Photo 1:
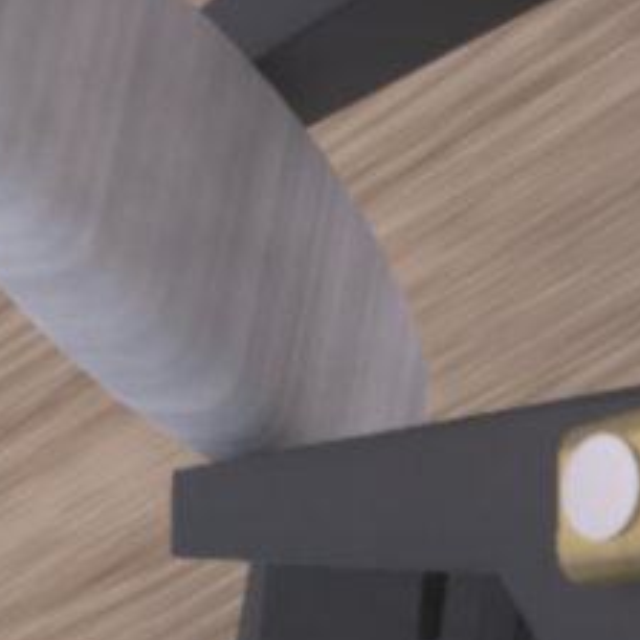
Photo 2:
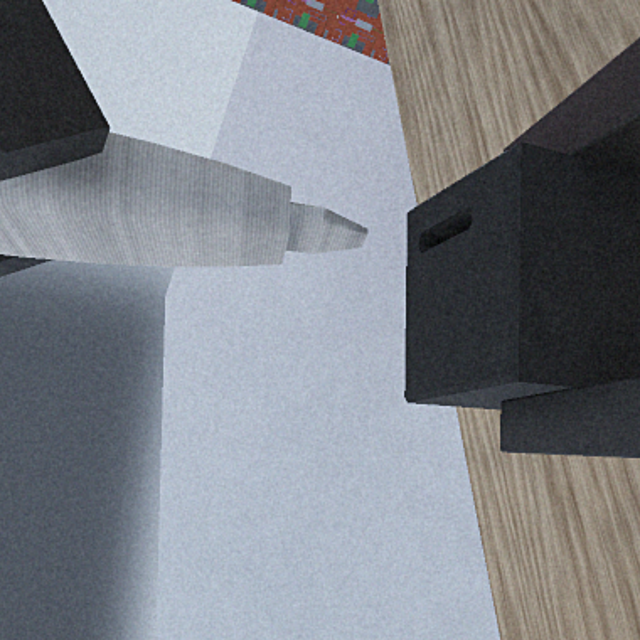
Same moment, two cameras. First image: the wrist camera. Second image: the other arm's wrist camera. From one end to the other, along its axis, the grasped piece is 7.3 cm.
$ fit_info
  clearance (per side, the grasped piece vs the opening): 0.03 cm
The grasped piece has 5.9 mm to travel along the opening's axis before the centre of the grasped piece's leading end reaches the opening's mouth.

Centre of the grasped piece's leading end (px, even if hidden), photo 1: (424, 466)
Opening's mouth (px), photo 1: (435, 573)
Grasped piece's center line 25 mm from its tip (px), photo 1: (313, 358)
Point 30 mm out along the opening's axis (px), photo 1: (281, 558)
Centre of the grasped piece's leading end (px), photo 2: (364, 238)
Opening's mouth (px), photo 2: (444, 230)
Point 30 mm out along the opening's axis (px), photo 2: (165, 175)
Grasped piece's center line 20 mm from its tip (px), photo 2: (185, 213)
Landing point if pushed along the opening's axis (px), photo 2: (409, 246)
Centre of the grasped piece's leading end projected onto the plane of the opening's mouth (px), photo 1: (449, 472)

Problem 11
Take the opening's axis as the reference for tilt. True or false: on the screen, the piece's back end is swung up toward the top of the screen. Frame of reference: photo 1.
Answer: True

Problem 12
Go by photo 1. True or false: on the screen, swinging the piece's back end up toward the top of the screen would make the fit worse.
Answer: True

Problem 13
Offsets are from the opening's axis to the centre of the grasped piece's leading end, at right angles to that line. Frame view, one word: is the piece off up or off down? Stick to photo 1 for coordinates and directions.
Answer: up

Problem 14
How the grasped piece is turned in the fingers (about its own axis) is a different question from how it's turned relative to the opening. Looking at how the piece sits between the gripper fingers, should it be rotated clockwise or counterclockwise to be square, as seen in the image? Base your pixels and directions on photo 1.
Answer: Counterclockwise

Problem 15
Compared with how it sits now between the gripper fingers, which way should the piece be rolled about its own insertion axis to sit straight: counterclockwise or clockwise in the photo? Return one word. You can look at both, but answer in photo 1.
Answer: counterclockwise

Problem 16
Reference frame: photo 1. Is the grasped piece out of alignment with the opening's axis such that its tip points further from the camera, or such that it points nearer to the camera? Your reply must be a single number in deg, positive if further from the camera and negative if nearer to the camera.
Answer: 1

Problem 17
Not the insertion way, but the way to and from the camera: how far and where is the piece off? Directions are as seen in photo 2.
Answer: 9.1 mm too far from the camera

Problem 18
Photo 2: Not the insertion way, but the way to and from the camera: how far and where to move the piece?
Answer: 9.1 mm closer to the camera
